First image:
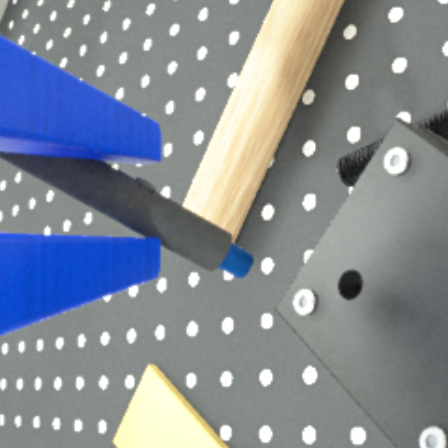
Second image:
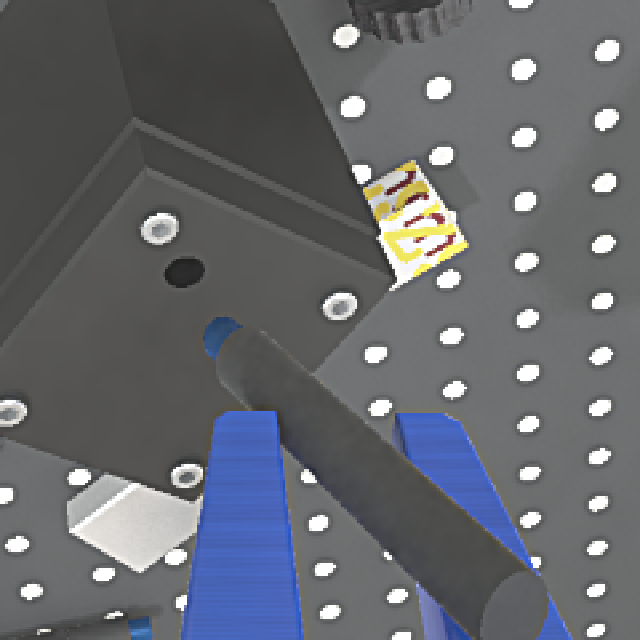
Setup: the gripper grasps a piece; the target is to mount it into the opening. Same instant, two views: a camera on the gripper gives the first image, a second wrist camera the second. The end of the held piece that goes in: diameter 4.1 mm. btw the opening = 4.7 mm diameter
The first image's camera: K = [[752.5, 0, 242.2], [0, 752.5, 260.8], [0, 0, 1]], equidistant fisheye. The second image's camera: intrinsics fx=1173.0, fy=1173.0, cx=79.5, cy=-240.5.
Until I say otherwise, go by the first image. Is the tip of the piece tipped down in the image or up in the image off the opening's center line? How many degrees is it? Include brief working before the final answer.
Tip at (246,267)
30 mm back along its center line: (62,164)
If it were straight, that would be at (67,227)
The difference has a component of 63.0 px up in the image
At about 7.99 px/mm, that's 63.0 / 7.99 = 7.9 mm
Its back end leans asin(7.9 / 30) = 15° that way, so its tip points down in the image
Answer: 15° down
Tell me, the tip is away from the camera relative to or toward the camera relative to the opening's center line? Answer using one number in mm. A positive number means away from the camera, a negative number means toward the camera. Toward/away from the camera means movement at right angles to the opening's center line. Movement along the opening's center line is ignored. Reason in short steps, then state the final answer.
The first image: tip at (246,267), opening at (350,284)
The second image: tip at (218,334), opening at (184,272)
Let g be the gap along the axis, d the offset away from the first image's camera, and s the offset downward in the first image
s ≈ 0.8 mm
In the first image it looks 15.1 mm out along the axis: 0.62 g + 0.79 d = 15.1
In the second image it looks 6.3 mm out along the axis: 0.74 g - 0.63 d - 0.23 s = 6.3
Solving: g = 15.0 mm, d = 7.3 mm
Answer: 7.3
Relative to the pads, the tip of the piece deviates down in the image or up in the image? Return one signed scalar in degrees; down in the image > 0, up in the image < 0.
27
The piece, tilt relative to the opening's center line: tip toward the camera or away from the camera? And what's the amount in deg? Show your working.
If it were straight, the piece would be seen about 46° from end-on
It's seen about 68° from end-on
Its back end leans 68 - 46 = 22° away from the camera, so its tip points toward the camera
Answer: 22° toward
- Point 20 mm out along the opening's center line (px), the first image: (258,263)
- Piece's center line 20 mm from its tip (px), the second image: (340,450)
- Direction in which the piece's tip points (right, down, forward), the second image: [-0.41, -0.05, 0.91]
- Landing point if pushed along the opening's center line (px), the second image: (187,222)
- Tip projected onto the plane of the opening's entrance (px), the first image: (313,281)
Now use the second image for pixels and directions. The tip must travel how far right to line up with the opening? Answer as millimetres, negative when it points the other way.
-1.8
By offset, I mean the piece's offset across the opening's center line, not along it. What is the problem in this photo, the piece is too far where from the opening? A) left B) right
B
